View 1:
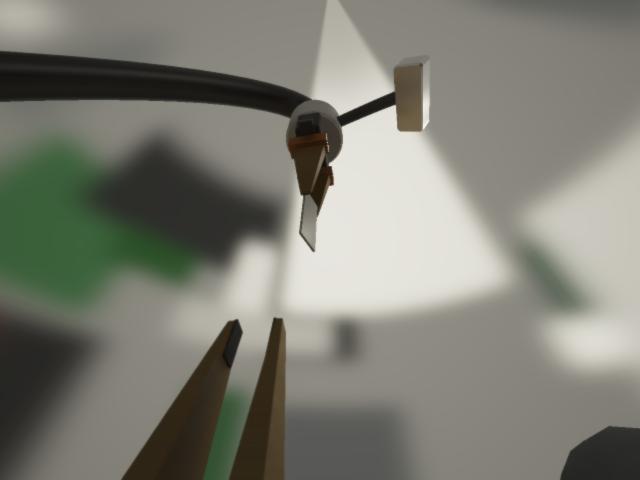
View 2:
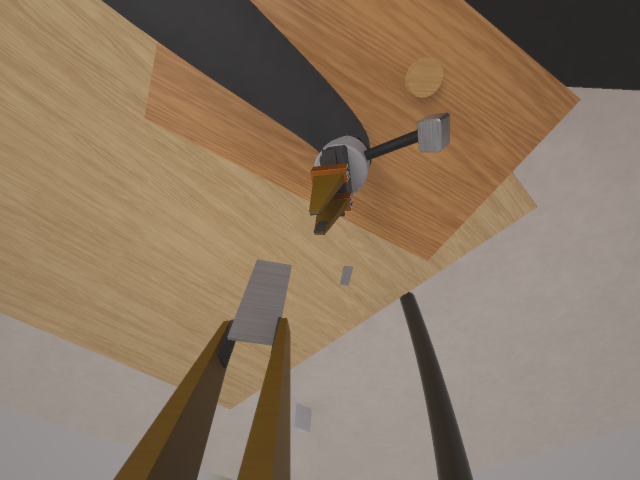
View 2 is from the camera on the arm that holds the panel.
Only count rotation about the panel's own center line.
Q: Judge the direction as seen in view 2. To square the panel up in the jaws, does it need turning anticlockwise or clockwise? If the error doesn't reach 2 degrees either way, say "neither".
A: Anticlockwise

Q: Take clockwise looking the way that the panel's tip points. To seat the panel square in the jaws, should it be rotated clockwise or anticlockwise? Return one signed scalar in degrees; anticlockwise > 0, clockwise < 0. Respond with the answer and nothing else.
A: 16
